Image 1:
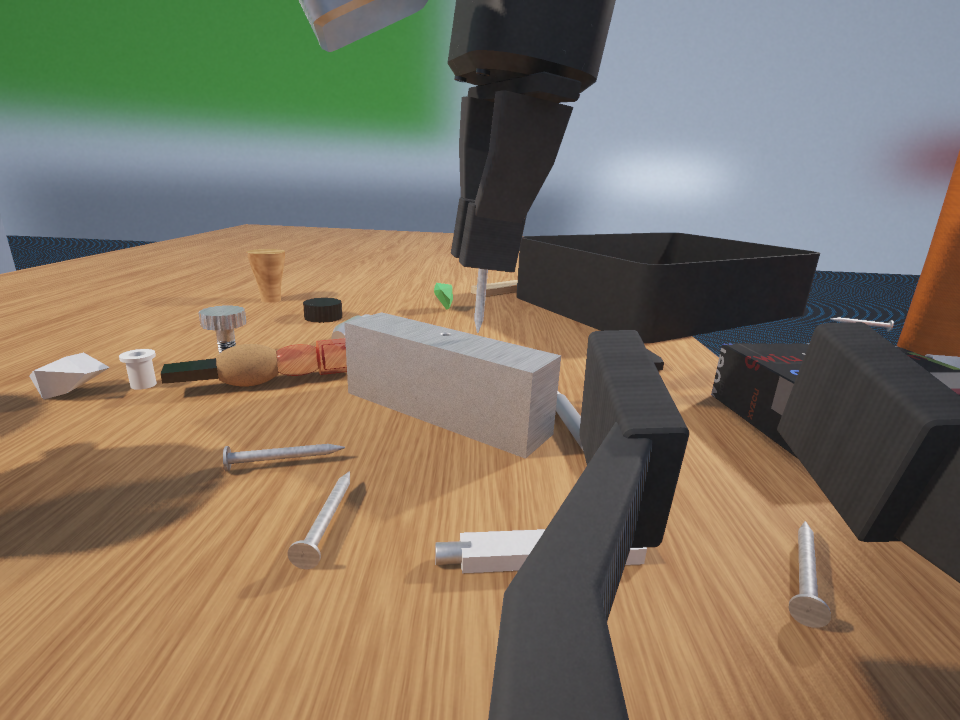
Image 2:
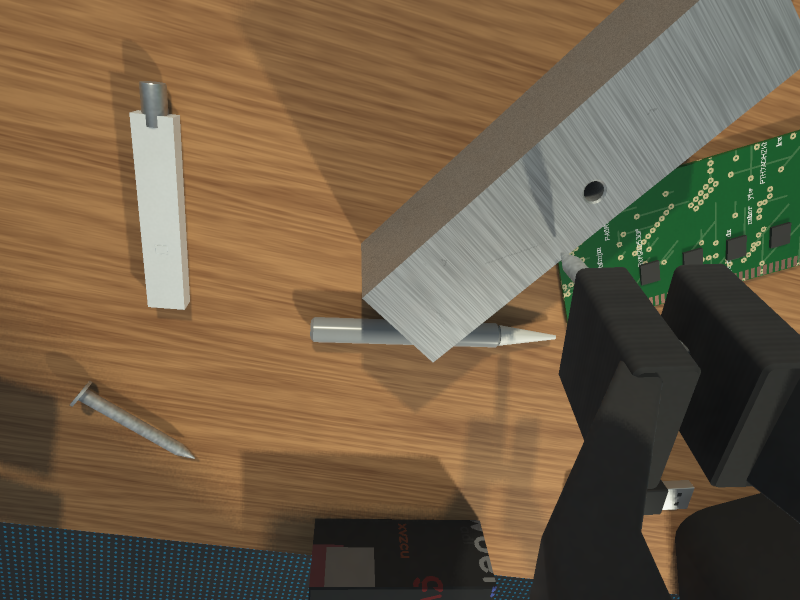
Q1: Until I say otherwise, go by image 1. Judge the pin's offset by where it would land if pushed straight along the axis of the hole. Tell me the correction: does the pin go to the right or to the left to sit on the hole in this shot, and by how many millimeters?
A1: To the left, 15 millimeters

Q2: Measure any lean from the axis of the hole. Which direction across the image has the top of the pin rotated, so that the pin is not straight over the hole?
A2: Right

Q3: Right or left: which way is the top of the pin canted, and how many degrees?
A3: Right, 3 degrees

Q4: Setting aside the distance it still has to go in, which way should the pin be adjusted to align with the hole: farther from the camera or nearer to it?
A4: Farther

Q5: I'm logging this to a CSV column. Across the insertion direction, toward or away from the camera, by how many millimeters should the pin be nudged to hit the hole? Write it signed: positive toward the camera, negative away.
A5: -3
